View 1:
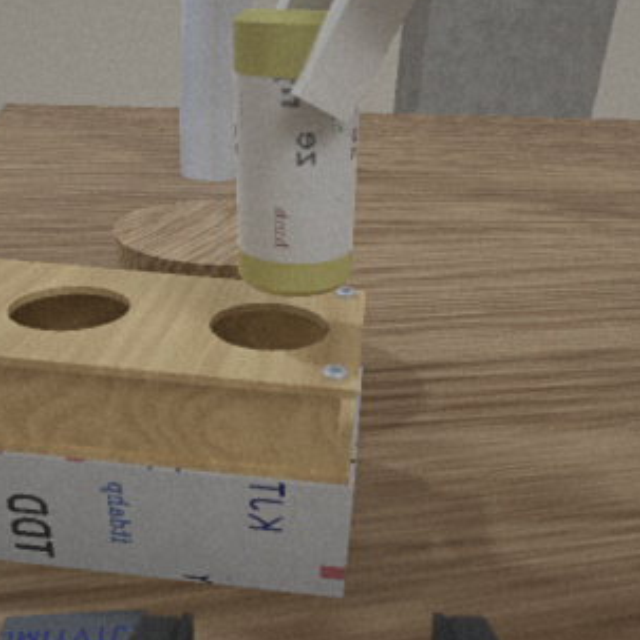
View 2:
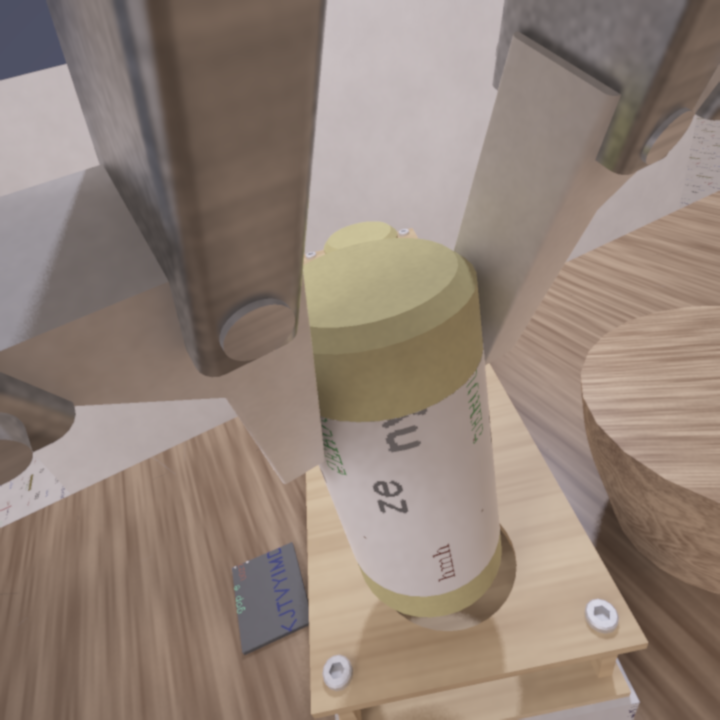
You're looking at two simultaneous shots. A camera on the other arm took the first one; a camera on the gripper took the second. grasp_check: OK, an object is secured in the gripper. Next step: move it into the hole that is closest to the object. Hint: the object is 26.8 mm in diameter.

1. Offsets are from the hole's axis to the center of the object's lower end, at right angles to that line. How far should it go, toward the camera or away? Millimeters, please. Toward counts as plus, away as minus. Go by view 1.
-4 mm

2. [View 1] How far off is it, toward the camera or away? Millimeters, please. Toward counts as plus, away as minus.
+4 mm

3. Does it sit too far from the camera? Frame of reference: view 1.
No.

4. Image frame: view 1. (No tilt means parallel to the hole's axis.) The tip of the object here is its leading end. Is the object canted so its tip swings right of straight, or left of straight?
Right

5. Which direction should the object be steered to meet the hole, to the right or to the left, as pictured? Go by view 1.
It should be steered to the left.

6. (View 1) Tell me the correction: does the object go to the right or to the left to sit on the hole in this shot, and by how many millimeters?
To the left, 6 millimeters
